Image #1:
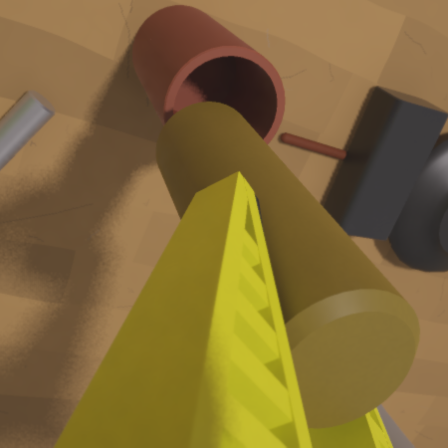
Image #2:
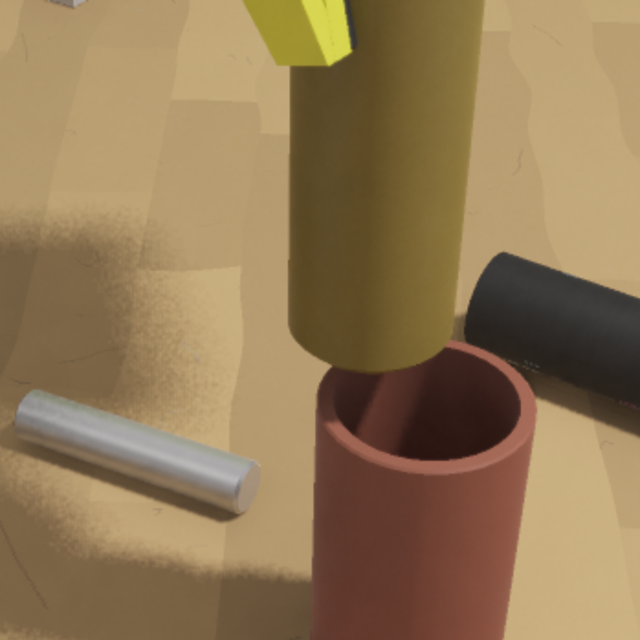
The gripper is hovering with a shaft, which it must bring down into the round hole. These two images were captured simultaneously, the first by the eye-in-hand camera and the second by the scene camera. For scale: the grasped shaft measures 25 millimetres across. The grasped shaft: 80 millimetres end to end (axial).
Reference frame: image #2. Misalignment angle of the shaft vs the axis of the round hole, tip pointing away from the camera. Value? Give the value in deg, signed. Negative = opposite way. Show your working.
If it were straight, the shaft would be seen about 54° from end-on
It's seen about 54° from end-on
Its rear end leans 54 - 54 = 0°
Final answer: 0
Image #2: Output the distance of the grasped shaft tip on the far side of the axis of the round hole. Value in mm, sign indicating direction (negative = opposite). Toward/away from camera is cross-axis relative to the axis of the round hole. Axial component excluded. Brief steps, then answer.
Image #2: tip at (369, 331), round hole at (426, 399)
Image #1: tip at (203, 146), round hole at (226, 110)
Let g be the gap along the axis, d the offset away from image #2's camera, and s the offset to the right in image #2
s ≈ -9.3 mm
In image #2 it looks 9.6 mm out along the axis: 0.79 g + 0.62 d + 0.02 s = 9.6
In image #1 it looks 3.0 mm out along the axis: 0.43 g - 0.82 d - 0.37 s = 3.0
Solving: g = 8.5 mm, d = 5.0 mm
Final answer: 5.0
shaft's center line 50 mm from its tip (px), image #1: (270, 253)
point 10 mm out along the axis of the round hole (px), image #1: (237, 123)
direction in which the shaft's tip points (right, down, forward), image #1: [-0.29, -0.48, 0.83]
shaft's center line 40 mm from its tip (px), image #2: (382, 90)
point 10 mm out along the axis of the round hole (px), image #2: (431, 347)
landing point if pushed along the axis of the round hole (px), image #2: (367, 376)
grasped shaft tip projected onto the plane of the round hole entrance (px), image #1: (195, 134)
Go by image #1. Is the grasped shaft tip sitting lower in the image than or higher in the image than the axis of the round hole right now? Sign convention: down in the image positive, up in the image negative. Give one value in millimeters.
5.9
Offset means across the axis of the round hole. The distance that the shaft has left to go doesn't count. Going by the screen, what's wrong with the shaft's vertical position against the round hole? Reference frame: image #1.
It's low
